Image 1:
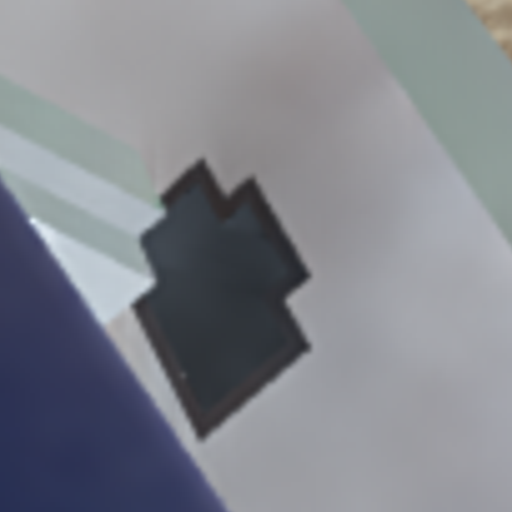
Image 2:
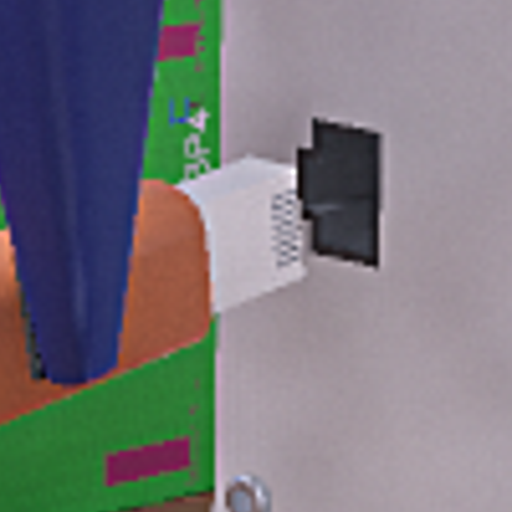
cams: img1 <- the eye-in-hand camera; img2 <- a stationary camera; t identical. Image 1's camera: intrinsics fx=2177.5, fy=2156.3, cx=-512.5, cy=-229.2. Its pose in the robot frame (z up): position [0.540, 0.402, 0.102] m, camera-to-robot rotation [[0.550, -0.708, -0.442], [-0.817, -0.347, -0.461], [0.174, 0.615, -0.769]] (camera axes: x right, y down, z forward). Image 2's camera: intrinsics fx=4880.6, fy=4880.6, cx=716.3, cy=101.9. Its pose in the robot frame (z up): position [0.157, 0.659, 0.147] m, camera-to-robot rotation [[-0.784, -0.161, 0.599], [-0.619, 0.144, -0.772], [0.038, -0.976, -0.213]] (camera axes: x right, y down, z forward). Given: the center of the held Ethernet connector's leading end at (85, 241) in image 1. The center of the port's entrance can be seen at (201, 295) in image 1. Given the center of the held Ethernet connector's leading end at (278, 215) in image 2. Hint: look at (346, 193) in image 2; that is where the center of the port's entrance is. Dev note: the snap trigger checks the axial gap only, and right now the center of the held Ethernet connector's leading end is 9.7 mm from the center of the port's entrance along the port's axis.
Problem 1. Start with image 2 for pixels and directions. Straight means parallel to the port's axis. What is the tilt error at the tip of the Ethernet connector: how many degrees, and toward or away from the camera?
6° toward the camera

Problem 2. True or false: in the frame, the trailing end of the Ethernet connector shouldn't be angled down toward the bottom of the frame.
True
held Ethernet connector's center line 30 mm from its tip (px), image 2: (57, 304)
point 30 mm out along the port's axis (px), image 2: (145, 243)
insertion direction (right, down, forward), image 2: [0.59, -0.15, 0.79]
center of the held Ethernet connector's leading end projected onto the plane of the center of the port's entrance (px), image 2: (341, 199)
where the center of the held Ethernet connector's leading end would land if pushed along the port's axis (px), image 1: (202, 278)
